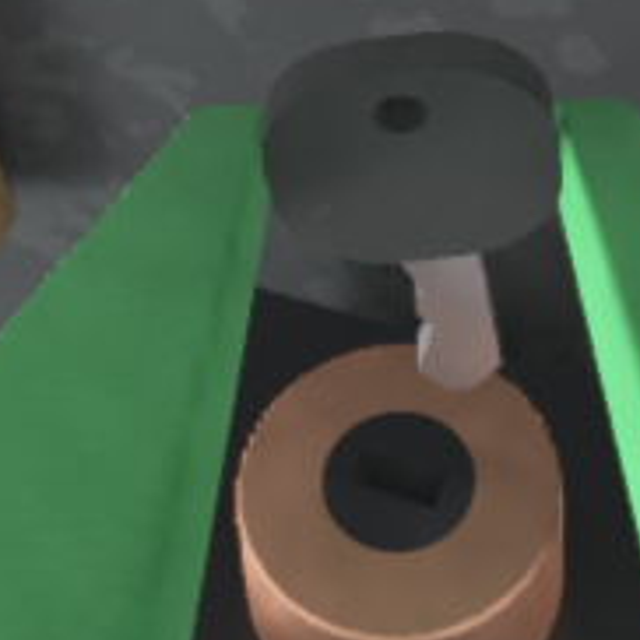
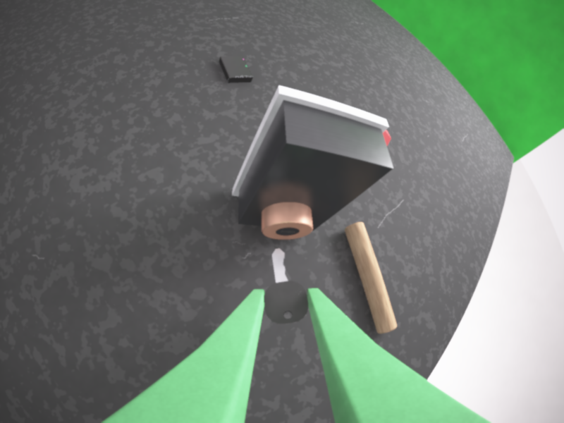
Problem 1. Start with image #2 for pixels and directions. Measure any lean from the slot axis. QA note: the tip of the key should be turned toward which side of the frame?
Right
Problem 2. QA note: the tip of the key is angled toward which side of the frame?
Left
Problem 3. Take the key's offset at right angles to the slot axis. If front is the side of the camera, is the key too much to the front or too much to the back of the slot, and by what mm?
Too much to the back, 2.9 mm.
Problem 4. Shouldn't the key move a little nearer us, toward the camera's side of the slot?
Yes
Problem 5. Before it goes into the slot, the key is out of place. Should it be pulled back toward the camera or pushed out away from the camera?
Pulled back
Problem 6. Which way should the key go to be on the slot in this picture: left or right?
right
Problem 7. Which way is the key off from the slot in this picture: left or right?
left
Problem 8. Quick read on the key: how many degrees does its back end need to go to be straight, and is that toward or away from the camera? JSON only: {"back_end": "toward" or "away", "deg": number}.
{"back_end": "away", "deg": 7}
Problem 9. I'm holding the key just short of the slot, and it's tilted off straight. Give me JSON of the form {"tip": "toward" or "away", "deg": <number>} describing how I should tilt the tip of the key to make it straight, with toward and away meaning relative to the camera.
{"tip": "toward", "deg": 7}
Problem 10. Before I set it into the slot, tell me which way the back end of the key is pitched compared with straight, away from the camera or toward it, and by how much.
Toward the camera by 7°
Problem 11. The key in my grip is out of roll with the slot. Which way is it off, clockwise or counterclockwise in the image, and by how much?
Counterclockwise, by 21°.
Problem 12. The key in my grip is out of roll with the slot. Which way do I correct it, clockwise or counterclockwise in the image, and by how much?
Clockwise, by 21°.
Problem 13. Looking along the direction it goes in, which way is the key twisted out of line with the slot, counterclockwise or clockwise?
It's twisted 21° counterclockwise out of line.
